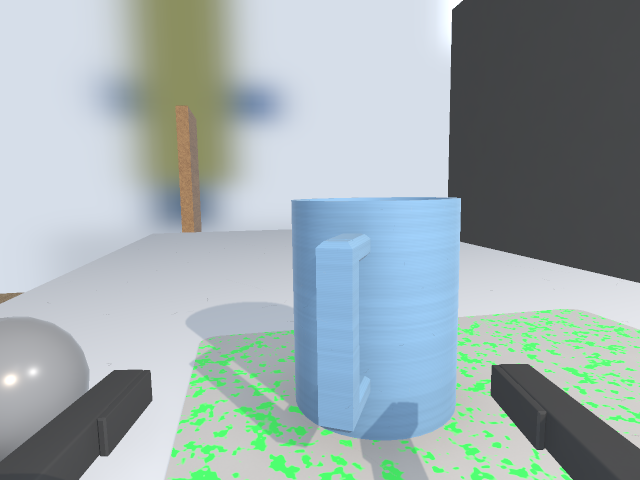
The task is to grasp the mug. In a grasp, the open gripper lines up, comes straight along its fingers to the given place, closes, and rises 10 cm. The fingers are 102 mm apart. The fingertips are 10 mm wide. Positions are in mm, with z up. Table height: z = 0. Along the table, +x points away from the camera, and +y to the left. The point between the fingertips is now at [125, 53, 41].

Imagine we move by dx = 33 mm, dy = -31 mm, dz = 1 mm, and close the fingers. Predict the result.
It's held firmly, and lifts cleanly.

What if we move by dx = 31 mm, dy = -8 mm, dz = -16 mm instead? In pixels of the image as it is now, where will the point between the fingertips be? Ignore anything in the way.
[341, 384]

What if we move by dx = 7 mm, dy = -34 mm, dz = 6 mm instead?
[427, 353]

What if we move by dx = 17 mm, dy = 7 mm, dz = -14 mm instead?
[300, 398]

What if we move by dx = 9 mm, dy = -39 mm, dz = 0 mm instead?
[440, 367]

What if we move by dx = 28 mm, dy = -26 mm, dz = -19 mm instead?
[391, 394]

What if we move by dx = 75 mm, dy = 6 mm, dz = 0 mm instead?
[308, 310]

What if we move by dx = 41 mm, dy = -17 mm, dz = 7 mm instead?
[364, 318]

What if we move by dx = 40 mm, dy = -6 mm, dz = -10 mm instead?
[336, 361]
